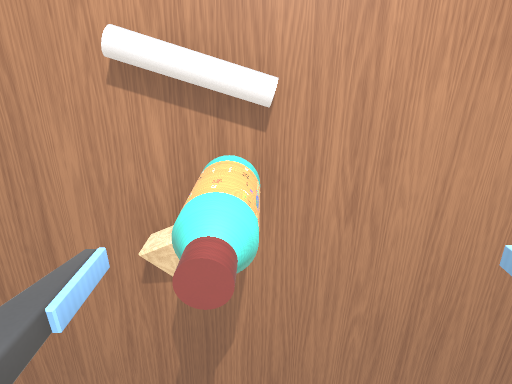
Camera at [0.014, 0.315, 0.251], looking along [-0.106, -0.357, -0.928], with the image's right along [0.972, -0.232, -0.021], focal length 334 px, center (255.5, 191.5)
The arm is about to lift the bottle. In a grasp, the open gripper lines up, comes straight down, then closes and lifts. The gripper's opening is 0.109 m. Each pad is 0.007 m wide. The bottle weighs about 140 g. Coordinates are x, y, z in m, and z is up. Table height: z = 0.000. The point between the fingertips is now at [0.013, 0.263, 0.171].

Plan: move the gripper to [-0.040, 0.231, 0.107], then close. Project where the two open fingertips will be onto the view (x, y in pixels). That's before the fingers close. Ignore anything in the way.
[89, 260] and [304, 259]

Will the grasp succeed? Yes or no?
Yes
